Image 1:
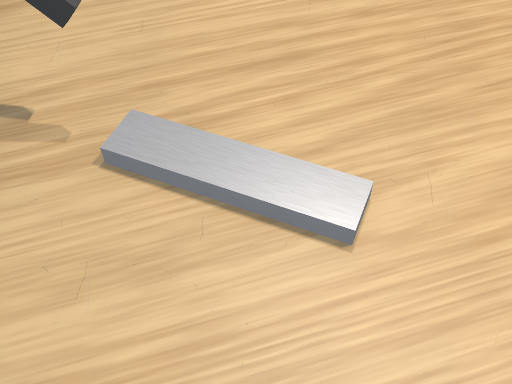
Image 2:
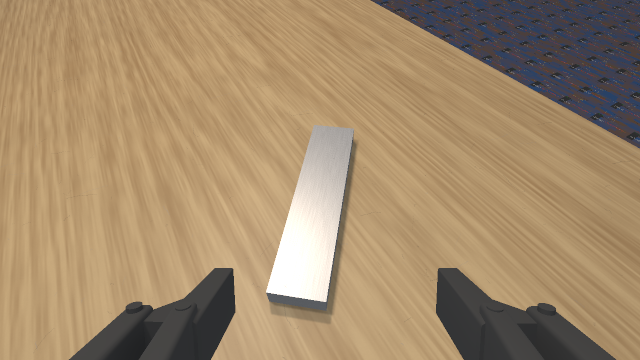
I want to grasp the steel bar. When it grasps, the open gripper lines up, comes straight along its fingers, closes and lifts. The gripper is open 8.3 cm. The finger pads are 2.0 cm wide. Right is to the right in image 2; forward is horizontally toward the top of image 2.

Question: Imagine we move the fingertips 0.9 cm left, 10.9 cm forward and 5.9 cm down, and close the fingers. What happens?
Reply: It's held firmly, and lifts cleanly.

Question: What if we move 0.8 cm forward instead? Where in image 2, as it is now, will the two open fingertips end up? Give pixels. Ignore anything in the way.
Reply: (237, 272) and (432, 272)

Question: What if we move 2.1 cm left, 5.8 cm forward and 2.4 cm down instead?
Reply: (225, 211) and (367, 211)

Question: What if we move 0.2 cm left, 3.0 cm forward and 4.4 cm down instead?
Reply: (256, 271) and (401, 271)

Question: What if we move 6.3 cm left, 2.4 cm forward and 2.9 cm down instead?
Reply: (136, 270) and (292, 270)
